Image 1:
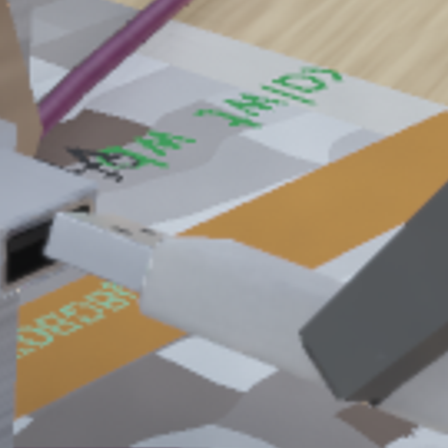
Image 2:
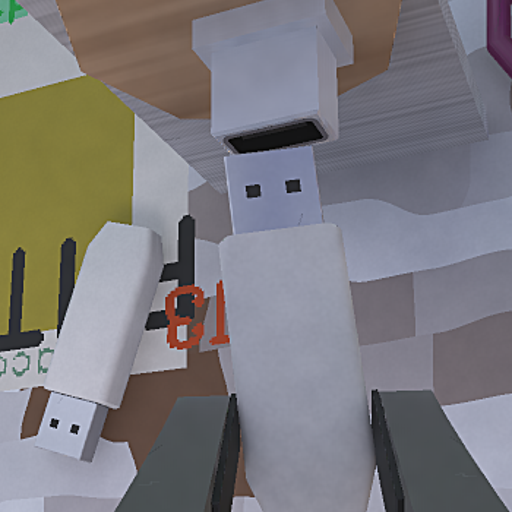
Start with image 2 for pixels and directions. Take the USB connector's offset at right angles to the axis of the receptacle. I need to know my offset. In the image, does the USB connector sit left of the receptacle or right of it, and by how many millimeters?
Left of it, 1.0 mm

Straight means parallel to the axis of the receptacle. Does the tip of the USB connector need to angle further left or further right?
Further right

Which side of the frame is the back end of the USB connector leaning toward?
Right

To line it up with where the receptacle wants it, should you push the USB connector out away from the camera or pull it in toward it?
Push out

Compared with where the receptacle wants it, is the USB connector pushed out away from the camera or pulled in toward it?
Pulled in

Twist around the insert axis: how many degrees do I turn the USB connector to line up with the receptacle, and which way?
20°, counterclockwise
